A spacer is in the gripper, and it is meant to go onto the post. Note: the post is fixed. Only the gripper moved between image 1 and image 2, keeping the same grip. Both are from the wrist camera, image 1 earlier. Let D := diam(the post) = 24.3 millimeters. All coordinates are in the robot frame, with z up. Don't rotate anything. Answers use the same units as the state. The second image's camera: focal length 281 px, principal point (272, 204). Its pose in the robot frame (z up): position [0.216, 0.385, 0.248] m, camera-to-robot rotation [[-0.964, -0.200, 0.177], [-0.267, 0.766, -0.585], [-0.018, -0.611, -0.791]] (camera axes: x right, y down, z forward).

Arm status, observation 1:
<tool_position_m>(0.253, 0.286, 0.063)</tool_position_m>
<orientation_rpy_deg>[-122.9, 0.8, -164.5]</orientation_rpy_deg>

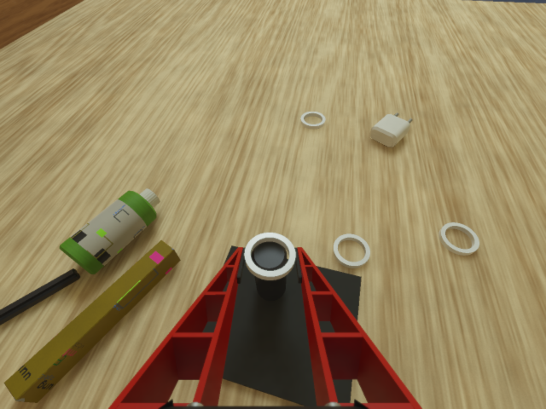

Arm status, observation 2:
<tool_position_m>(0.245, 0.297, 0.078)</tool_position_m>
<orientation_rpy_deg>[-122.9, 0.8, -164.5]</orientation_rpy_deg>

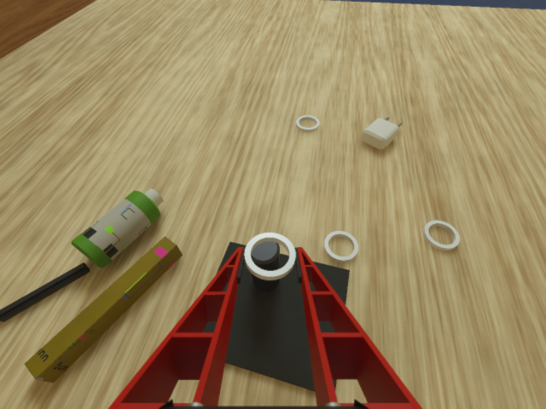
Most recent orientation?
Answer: [-122.9, 0.8, -164.5]
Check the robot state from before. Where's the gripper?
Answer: (0.245, 0.297, 0.078)
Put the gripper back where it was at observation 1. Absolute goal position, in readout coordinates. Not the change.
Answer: (0.253, 0.286, 0.063)
